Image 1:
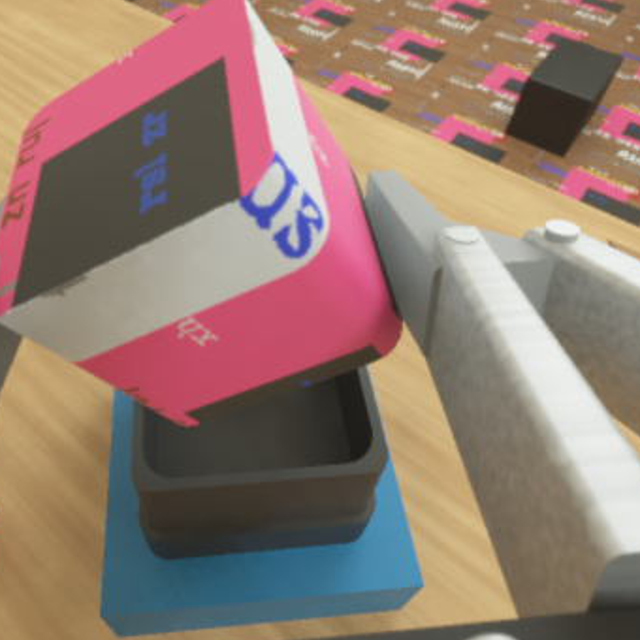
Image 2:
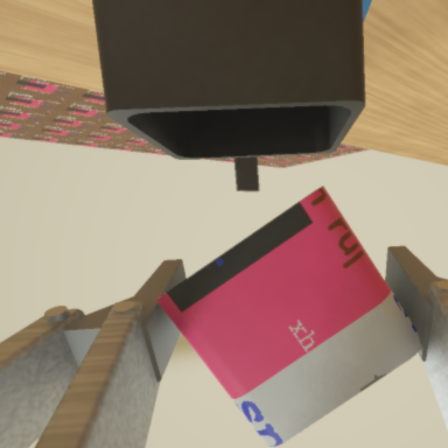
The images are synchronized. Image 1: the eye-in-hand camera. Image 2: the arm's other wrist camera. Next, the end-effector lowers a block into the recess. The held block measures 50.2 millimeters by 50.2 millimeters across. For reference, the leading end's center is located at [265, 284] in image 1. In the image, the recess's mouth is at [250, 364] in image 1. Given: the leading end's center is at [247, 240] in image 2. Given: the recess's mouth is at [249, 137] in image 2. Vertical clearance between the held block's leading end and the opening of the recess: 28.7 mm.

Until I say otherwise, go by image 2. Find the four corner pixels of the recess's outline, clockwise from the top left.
[115, 113], [356, 103], [328, 152], [182, 159]
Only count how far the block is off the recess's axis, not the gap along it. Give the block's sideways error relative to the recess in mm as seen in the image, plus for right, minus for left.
-2.8 mm
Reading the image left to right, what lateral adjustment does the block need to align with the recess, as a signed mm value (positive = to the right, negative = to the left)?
+2.8 mm
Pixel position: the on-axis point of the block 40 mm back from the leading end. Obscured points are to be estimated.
[321, 346]
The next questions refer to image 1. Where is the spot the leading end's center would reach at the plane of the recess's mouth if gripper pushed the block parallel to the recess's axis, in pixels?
[261, 355]
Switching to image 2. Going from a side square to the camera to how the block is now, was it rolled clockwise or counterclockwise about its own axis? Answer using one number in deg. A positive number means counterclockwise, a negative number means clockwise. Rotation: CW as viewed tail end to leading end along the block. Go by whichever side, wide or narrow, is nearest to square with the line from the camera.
6
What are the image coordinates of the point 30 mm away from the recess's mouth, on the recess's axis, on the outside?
[257, 244]
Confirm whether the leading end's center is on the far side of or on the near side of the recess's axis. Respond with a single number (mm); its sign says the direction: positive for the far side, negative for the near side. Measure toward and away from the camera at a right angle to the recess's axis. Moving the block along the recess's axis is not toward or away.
2.4
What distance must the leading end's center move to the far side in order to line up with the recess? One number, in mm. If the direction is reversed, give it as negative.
-2.4
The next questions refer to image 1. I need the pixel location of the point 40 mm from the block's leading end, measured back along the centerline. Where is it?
[147, 167]
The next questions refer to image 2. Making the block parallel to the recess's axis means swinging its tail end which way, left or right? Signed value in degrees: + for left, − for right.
31
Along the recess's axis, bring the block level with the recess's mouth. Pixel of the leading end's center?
[239, 140]
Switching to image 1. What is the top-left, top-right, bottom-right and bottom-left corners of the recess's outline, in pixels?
[146, 286], [334, 273], [380, 460], [141, 481]
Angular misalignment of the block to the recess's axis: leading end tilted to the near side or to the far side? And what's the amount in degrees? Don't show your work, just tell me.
far side, 5 degrees
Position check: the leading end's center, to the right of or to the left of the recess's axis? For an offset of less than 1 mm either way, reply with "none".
right
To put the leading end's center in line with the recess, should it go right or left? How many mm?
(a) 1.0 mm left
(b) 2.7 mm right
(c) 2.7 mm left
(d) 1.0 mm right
c
